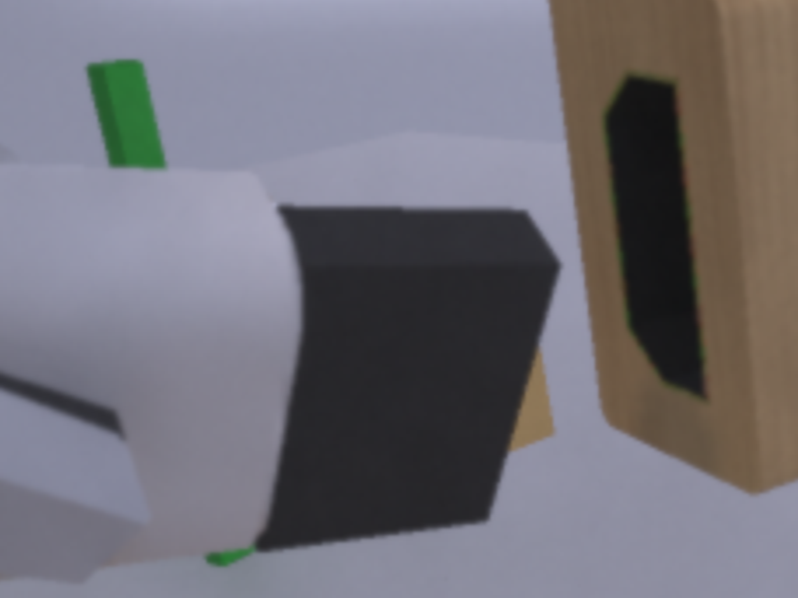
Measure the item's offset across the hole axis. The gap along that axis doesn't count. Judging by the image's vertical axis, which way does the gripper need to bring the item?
Up
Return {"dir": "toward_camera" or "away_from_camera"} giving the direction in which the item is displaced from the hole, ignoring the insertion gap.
{"dir": "away_from_camera"}
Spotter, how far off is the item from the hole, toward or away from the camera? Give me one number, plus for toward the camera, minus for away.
-2 mm
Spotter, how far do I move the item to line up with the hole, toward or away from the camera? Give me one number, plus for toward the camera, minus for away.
+2 mm
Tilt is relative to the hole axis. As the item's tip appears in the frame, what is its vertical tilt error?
Tip tilted down
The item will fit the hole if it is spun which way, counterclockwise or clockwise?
counterclockwise
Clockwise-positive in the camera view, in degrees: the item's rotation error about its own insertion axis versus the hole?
26°
